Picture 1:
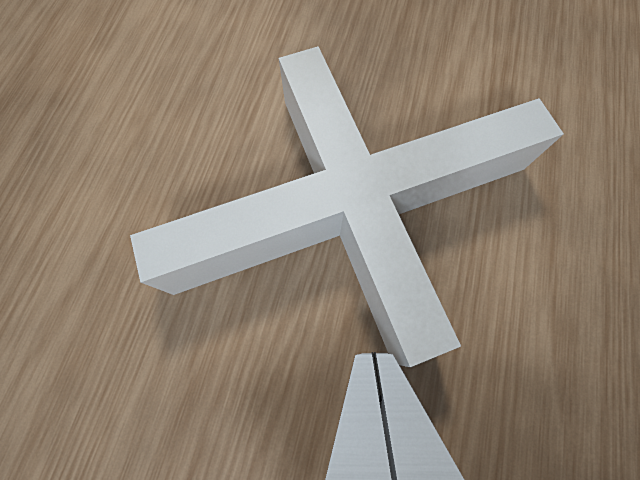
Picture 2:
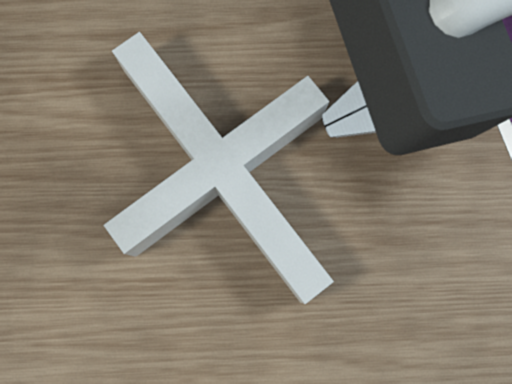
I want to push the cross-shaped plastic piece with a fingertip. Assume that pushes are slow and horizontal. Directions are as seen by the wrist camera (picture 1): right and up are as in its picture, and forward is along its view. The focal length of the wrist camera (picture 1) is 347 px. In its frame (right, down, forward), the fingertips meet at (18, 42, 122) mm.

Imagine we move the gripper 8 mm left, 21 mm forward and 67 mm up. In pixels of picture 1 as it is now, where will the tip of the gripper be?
(345, 178)

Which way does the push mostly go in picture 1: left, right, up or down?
up

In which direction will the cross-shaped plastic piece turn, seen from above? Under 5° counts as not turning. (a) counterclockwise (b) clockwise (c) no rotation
c
